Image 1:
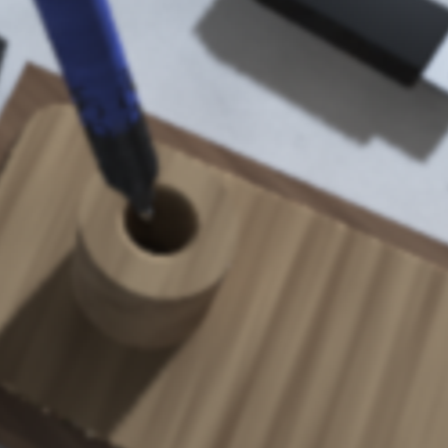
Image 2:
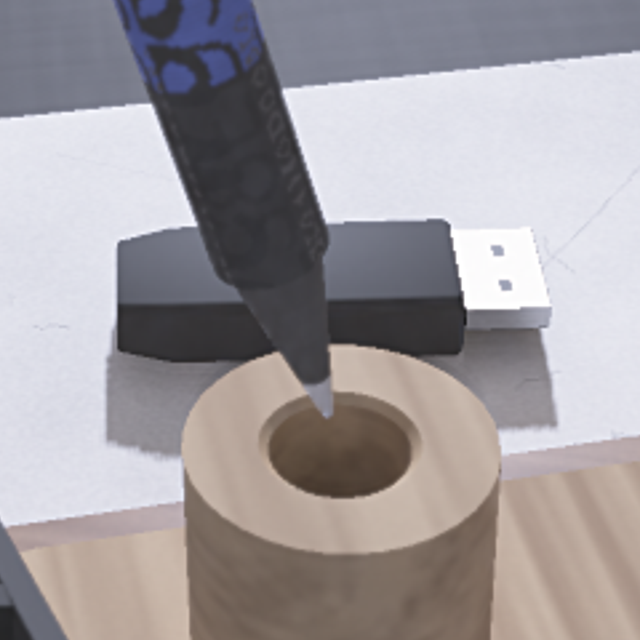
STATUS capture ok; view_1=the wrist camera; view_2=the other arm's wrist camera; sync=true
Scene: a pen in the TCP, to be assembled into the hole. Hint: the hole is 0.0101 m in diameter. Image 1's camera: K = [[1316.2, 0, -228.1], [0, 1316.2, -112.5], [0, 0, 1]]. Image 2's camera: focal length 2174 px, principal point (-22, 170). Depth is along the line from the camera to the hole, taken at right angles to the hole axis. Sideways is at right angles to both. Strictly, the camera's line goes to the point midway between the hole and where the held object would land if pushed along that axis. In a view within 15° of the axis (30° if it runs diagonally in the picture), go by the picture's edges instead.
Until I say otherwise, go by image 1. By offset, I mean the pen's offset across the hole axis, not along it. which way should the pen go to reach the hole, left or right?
right

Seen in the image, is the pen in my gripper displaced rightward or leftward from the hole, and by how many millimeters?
Leftward, 1.6 mm

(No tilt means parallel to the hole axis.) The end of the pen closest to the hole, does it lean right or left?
It leans right.

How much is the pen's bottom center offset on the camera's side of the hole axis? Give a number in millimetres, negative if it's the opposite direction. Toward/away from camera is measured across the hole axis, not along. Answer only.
1.7

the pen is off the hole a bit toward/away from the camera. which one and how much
toward, 1.7 mm

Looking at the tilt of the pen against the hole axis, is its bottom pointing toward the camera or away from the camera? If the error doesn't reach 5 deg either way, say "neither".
neither

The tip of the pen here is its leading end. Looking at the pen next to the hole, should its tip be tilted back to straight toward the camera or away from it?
Its tip should be tilted back away from the camera.
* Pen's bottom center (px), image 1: (147, 217)
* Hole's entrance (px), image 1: (158, 220)
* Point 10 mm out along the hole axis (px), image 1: (165, 196)
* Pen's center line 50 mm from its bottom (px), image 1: (78, 23)
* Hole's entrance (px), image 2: (339, 443)
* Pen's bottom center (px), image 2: (328, 412)
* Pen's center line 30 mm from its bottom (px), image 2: (205, 65)
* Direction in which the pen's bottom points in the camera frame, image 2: [0.34, 0.77, 0.55]
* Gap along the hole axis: 4.6 mm
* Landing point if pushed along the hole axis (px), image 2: (327, 463)
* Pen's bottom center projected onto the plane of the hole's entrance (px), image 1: (144, 228)

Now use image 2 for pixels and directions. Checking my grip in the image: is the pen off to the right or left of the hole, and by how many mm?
Left, 0.8 mm
